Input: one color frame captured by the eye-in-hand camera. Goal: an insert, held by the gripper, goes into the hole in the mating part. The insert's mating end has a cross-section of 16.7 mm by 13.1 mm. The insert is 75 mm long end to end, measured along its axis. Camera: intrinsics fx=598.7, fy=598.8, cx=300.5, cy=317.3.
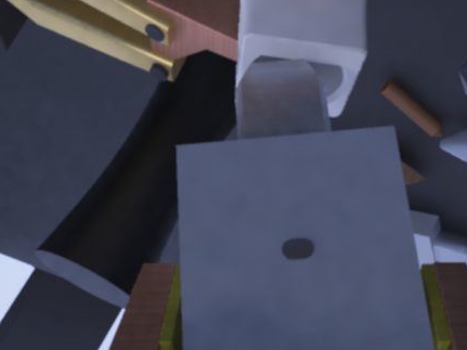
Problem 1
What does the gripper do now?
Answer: Swing the insert's back end 7 deg left and 7 deg to the far side, pivoting on its tip. Turn it 11 deg clockwise, as seen from its back end. Move the insert 4 mm right and 3 mm to the far side. Then guide it straight in.
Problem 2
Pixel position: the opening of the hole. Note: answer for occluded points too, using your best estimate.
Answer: (296, 81)
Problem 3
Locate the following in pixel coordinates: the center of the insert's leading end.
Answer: (278, 74)
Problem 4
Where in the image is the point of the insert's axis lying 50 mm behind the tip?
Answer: (304, 325)
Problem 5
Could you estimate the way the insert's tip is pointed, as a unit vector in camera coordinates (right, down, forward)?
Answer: [-0.10, -0.94, 0.34]
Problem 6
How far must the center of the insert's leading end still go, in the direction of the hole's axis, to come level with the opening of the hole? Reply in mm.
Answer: 1 mm
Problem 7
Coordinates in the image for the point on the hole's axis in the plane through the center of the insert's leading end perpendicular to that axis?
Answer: (296, 86)
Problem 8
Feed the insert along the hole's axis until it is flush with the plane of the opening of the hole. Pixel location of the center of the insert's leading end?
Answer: (278, 69)
